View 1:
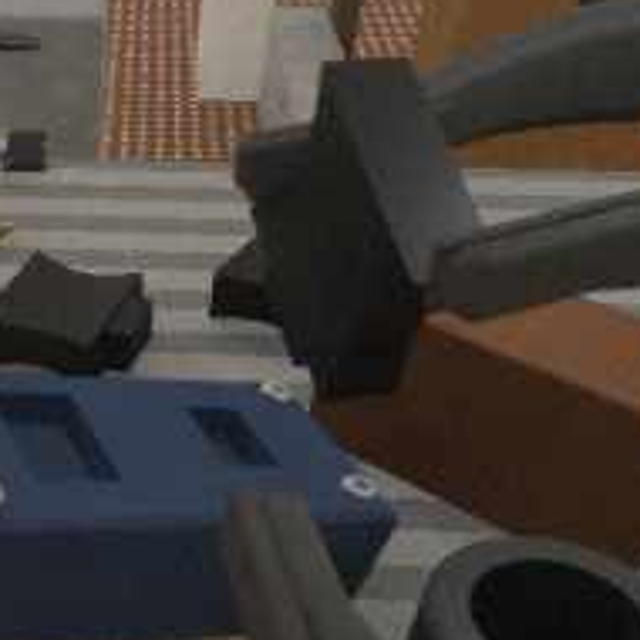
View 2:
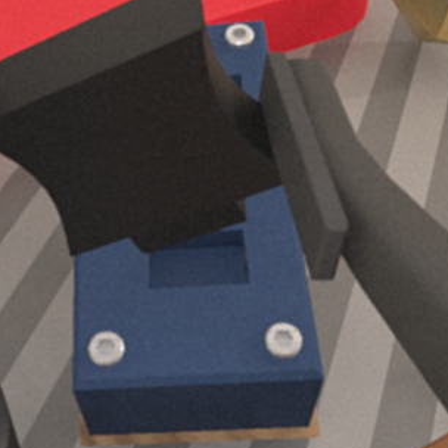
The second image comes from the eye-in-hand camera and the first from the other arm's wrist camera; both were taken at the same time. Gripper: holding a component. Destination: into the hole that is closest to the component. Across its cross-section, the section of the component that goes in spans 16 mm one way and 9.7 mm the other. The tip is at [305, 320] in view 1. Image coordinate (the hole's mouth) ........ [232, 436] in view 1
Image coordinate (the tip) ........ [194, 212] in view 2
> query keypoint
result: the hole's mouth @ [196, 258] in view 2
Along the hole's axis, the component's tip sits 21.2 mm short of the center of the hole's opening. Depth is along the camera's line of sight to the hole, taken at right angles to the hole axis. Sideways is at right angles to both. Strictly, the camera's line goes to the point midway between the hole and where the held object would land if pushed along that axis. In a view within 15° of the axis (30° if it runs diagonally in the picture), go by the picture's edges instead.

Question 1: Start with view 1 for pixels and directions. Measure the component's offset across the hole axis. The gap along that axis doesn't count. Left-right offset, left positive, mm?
-3.1 mm

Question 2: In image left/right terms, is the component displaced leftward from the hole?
No

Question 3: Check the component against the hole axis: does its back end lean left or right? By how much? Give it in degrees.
right, 7°

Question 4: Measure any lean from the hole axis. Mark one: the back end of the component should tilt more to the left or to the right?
left

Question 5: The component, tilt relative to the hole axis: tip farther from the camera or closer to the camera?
farther

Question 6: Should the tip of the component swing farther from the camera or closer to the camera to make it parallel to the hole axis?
closer

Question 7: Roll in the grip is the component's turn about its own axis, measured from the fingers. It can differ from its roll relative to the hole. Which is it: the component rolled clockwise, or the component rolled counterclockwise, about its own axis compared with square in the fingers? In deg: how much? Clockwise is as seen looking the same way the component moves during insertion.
clockwise, 5°

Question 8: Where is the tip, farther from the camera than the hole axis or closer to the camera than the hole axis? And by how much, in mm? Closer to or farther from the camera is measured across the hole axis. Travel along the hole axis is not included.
farther, 2.2 mm

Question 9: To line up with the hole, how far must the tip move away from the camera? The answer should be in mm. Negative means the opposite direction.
-2.2

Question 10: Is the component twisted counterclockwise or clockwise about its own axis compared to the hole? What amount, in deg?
0°
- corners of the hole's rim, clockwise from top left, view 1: [184, 407], [235, 408], [282, 466], [228, 467]
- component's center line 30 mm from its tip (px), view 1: [402, 176]
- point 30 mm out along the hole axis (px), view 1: [307, 262]
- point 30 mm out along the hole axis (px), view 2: [194, 156]
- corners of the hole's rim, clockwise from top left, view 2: [146, 235], [243, 229], [249, 283], [148, 288]
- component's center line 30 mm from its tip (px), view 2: [83, 64]
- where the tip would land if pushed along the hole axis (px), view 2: [196, 279]
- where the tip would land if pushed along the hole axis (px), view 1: [253, 437]
